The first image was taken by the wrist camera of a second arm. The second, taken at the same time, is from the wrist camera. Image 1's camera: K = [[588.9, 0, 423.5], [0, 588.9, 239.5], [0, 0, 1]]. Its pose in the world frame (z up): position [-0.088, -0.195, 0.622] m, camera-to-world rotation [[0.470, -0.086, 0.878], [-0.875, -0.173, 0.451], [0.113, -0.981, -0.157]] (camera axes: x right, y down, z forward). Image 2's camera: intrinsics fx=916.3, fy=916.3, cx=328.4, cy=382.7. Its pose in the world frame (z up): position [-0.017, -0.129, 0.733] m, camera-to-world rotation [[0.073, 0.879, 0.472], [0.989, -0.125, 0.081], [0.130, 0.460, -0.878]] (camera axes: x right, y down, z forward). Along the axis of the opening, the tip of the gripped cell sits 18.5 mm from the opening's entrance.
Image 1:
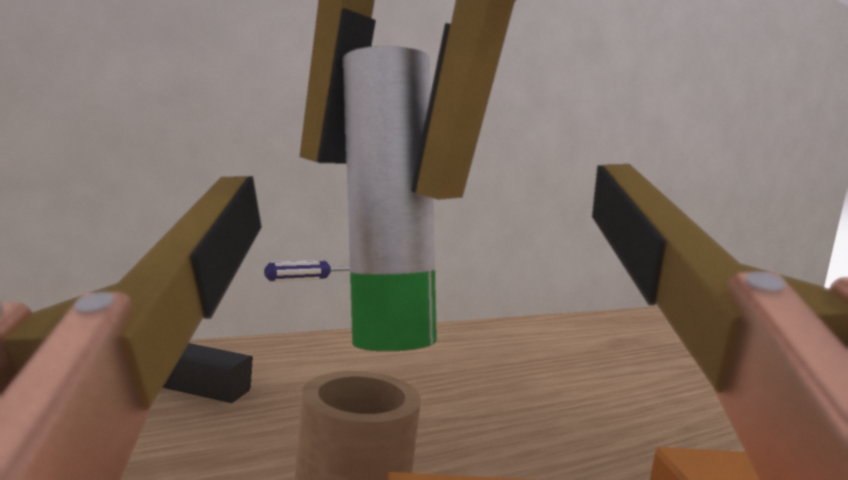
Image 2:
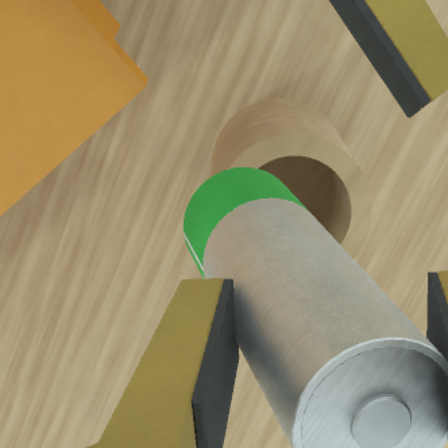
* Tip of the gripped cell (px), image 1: (394, 343)
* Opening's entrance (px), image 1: (362, 394)
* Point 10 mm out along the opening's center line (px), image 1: (365, 358)
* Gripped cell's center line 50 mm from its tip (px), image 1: (389, 140)
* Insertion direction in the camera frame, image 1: [-0.11, 0.98, 0.16]
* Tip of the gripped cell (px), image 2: (240, 224)
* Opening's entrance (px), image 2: (294, 213)
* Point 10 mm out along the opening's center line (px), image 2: (299, 229)
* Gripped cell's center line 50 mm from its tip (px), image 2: (326, 345)
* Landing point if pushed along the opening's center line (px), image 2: (236, 195)
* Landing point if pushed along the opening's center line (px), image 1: (387, 412)

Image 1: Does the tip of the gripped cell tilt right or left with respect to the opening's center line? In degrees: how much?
Right, 8°

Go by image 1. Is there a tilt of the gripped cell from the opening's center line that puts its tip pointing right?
Yes

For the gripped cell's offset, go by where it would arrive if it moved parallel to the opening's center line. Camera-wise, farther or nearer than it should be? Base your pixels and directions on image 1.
Nearer

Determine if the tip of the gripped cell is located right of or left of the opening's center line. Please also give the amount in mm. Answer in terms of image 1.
Right, 7 mm

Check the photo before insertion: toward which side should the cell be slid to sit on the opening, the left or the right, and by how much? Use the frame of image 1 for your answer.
The left, 7 mm

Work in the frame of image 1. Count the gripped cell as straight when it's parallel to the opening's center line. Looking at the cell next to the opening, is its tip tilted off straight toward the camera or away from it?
Its tip is tilted off toward the camera.

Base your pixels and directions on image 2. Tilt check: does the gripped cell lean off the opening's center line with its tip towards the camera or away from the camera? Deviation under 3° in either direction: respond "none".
Towards

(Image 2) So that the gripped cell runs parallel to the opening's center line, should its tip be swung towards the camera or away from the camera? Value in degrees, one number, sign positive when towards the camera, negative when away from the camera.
-4
